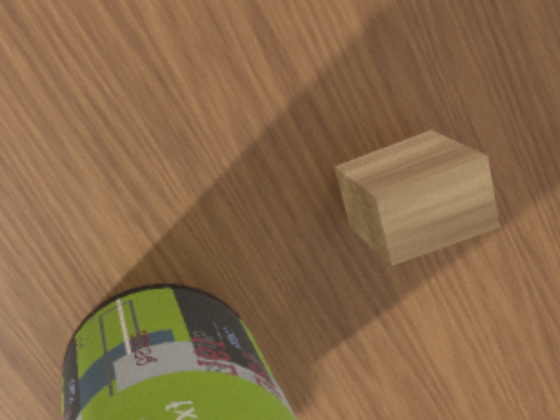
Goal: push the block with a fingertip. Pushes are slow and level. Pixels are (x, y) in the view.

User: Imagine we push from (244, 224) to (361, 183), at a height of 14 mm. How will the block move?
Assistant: It slides, and turns clockwise by about 20° (seen from above).
